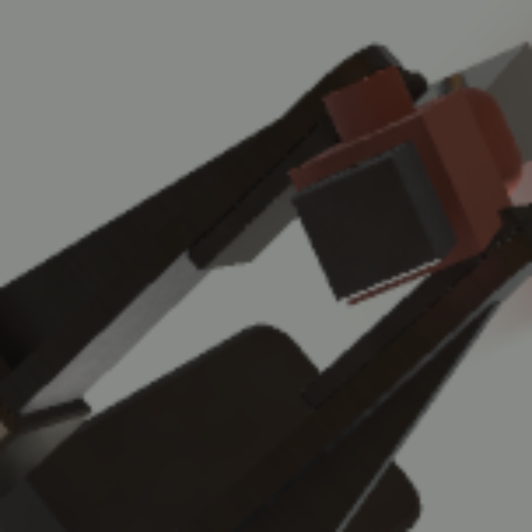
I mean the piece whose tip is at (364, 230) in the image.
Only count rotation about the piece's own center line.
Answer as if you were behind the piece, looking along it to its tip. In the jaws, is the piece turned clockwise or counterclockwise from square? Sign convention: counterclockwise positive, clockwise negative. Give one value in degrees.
+20
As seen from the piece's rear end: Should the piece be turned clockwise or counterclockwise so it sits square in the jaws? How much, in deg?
Clockwise, 20°
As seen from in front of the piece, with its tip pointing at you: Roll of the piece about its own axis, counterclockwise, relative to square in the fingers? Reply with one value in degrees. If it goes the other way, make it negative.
-20
